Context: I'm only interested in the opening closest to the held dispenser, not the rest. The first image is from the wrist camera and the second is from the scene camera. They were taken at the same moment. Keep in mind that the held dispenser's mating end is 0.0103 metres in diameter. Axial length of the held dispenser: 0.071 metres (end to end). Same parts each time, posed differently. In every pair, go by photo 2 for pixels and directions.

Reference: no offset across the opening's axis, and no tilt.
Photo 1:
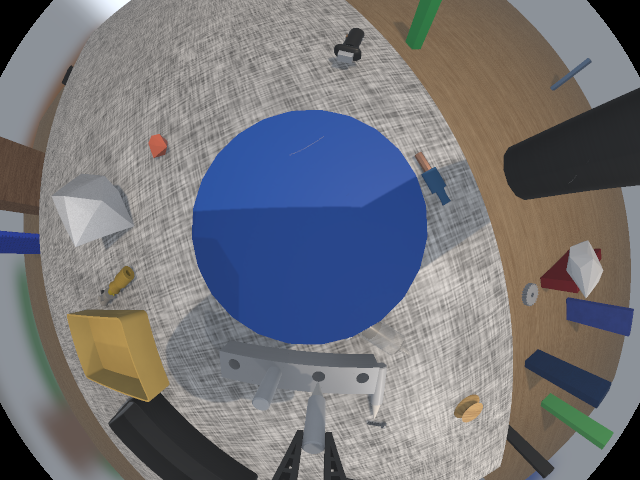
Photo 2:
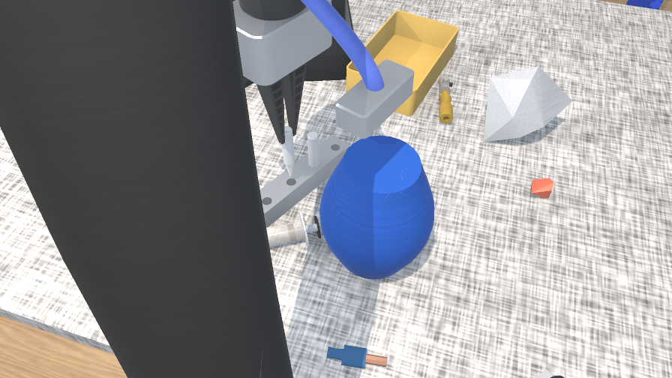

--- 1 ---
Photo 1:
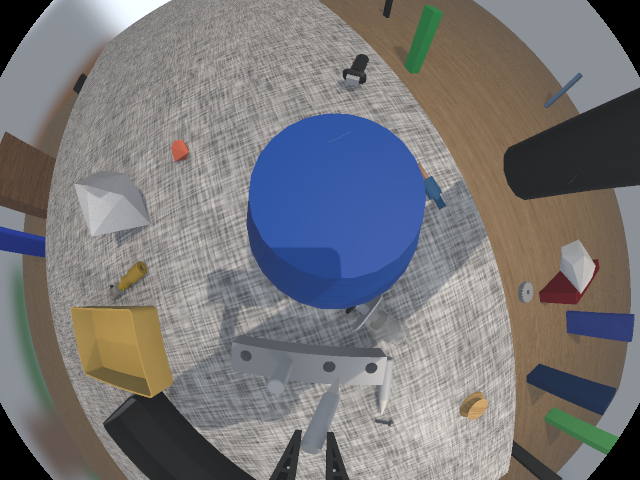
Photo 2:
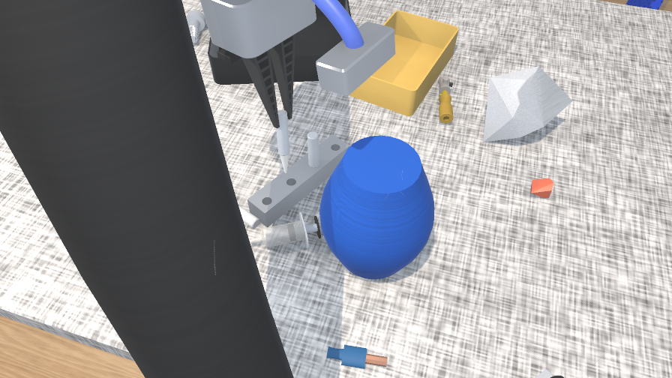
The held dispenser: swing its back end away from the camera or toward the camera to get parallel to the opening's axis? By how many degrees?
Toward, 20 degrees
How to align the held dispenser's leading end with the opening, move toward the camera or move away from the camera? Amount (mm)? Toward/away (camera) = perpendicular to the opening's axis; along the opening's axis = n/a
Away, 5 mm
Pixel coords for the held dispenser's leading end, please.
(285, 172)
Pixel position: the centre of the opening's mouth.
(291, 182)

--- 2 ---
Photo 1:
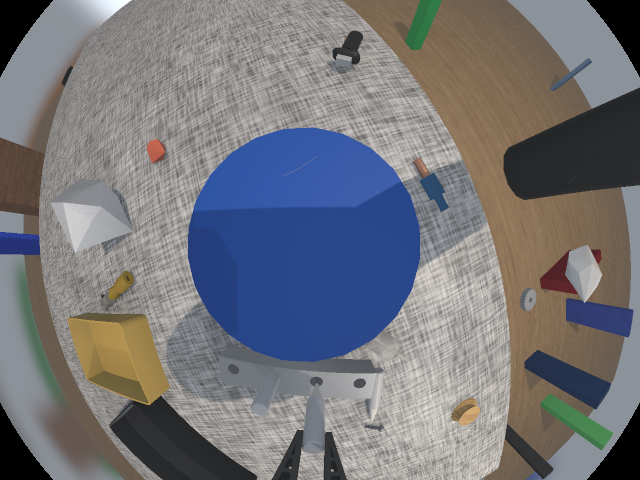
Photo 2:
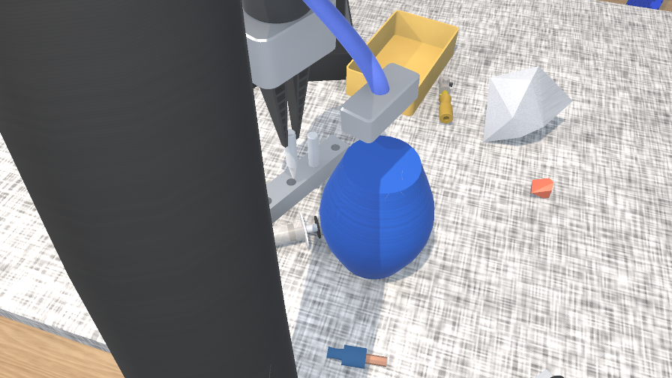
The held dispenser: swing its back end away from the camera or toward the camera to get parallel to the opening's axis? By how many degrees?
Away, 1 degree
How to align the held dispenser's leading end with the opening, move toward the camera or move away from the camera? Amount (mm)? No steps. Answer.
Away, 5 mm
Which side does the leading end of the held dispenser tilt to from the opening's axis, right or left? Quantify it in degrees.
0 degrees
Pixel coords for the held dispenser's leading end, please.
(293, 178)
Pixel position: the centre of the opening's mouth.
(291, 182)

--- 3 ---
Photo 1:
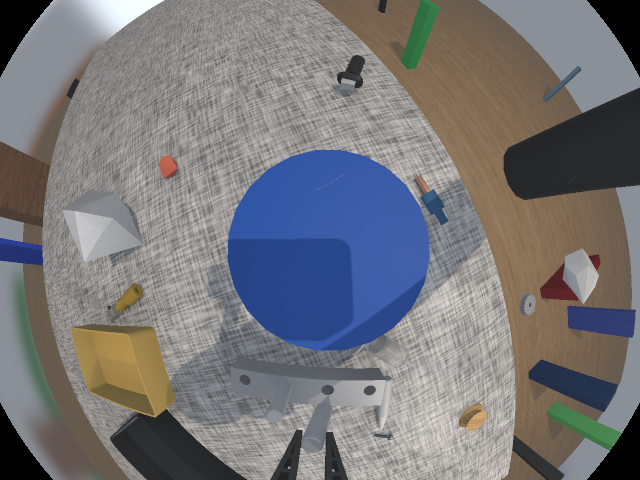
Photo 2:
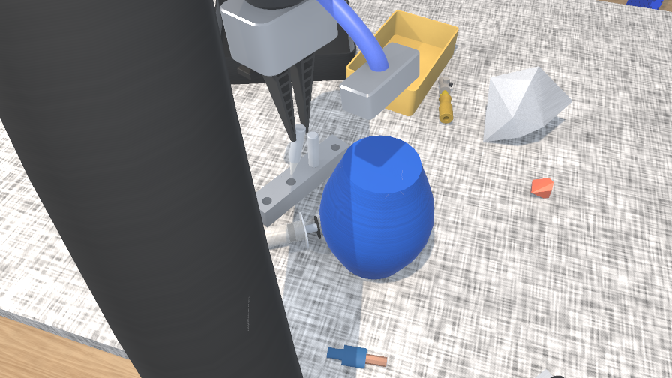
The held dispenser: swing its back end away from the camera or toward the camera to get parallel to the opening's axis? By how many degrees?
0 degrees
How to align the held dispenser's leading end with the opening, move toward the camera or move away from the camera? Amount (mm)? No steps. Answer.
Away, 2 mm
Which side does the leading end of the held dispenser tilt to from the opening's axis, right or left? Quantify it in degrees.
Left, 10 degrees
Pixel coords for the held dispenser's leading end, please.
(291, 174)
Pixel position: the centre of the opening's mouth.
(291, 182)

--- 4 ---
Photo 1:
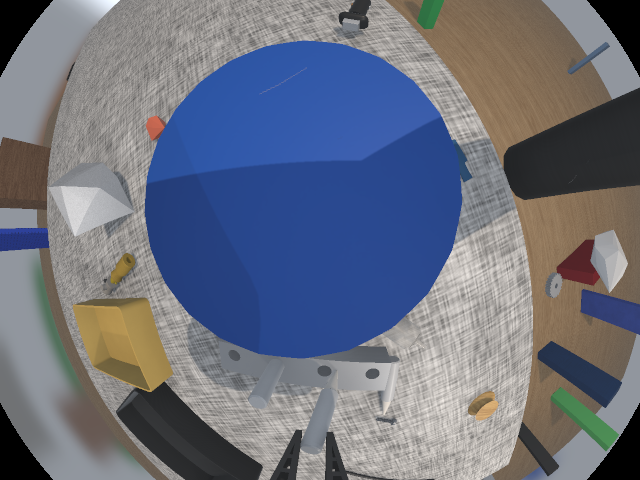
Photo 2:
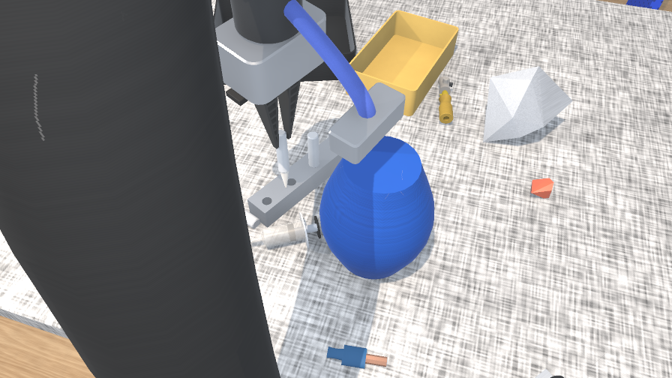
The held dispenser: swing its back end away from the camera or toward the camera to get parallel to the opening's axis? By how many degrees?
Toward, 14 degrees
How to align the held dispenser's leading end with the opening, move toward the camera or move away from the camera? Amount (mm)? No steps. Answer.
Away, 7 mm
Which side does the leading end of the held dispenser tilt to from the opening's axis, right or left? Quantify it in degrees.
0 degrees
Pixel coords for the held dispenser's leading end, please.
(286, 187)
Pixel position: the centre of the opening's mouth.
(291, 182)
